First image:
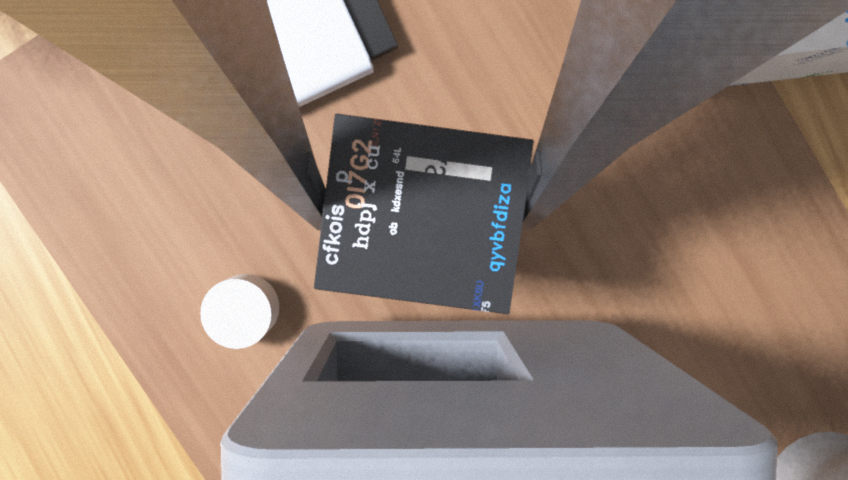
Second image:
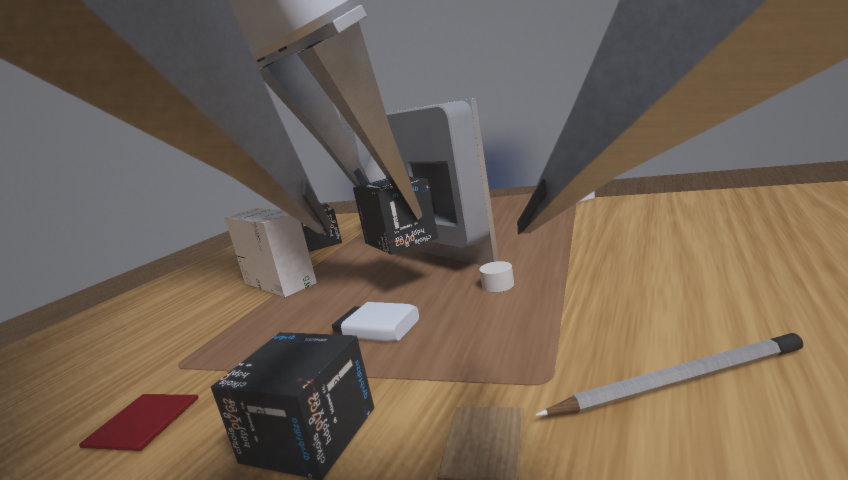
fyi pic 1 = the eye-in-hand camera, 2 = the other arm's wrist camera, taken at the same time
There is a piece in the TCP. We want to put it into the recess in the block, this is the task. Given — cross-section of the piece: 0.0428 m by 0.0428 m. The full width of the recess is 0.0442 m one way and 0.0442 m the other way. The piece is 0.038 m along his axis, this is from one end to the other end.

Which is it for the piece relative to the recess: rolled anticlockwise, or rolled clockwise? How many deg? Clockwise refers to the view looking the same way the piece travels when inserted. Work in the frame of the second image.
1° clockwise

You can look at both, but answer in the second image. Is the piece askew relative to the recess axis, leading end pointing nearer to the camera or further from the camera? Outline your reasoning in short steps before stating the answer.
If it were straight, the piece would be seen about 56° from end-on
It's seen about 63° from end-on
Its back end leans 63 - 56 = 7° further from the camera, so its leading end points nearer to the camera
Answer: Nearer
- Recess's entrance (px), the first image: [417, 352]
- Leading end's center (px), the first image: [413, 288]
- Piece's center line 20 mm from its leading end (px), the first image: [423, 208]
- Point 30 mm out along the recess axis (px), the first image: [417, 229]
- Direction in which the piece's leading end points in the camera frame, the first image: [-0.13, 0.99, 0.07]
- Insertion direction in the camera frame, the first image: [0.00, 1.00, 0.08]
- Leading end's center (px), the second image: [417, 205]
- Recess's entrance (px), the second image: [431, 193]
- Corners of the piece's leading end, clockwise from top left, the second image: [398, 174], [427, 178], [438, 238], [409, 228]
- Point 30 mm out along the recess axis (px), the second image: [399, 204]
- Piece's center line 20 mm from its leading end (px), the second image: [393, 213]
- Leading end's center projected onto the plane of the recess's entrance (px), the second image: [433, 200]
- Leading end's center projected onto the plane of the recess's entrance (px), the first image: [413, 348]
